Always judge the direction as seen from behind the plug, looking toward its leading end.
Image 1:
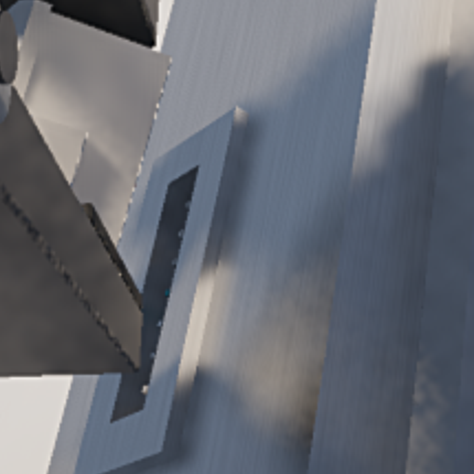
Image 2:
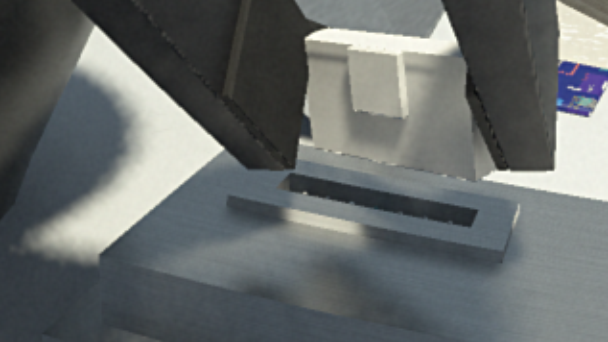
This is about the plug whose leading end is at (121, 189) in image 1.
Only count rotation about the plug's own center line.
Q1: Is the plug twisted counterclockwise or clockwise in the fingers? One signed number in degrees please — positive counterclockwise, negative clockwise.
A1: -26

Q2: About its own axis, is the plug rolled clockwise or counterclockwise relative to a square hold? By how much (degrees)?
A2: clockwise, 26 deg
